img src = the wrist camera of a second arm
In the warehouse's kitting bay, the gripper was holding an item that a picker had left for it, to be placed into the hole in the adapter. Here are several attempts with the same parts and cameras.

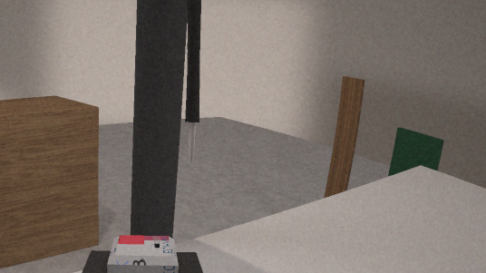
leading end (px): (191, 160)
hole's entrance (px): (156, 245)
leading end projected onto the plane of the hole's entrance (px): (187, 246)

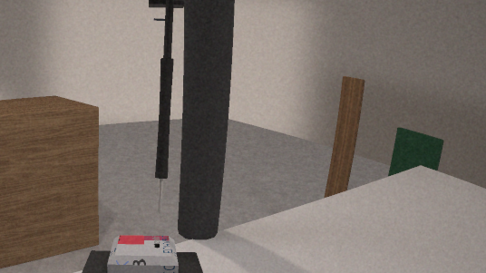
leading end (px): (159, 212)
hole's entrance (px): (156, 245)
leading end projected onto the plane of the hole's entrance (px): (158, 238)

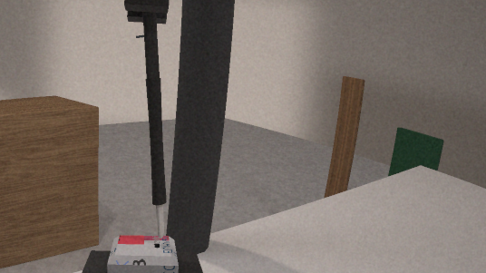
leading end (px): (161, 237)
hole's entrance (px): (156, 245)
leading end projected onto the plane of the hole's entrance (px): (160, 243)

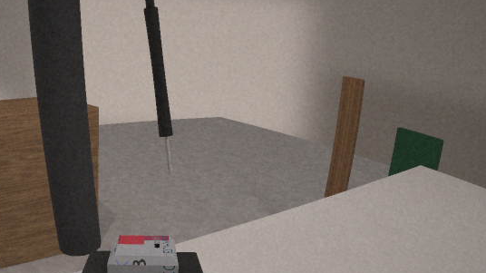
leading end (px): (170, 173)
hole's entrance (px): (156, 245)
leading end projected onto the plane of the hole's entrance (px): (168, 245)

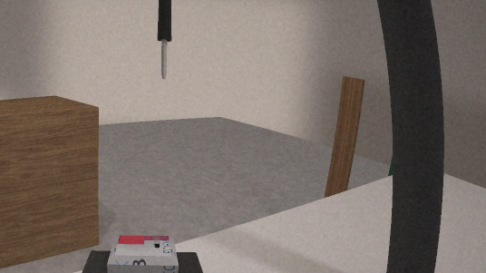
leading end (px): (163, 79)
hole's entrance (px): (156, 245)
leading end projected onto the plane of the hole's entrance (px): (160, 245)

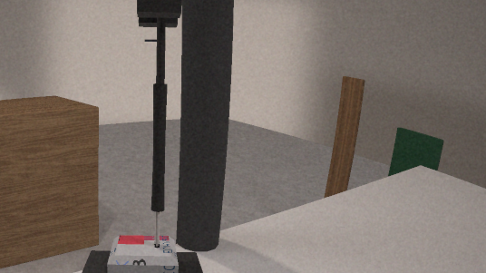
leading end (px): (156, 245)
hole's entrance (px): (156, 245)
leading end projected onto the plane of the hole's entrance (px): (156, 245)

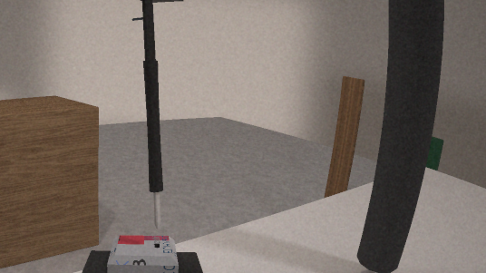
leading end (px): (157, 227)
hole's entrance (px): (156, 245)
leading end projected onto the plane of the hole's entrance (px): (157, 248)

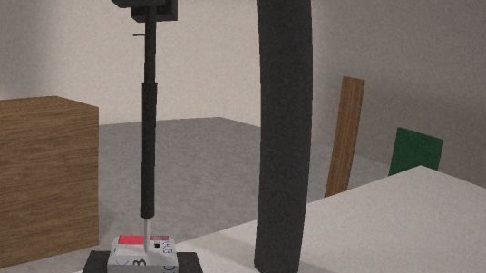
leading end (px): (146, 251)
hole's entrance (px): (156, 245)
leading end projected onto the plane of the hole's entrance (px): (146, 251)
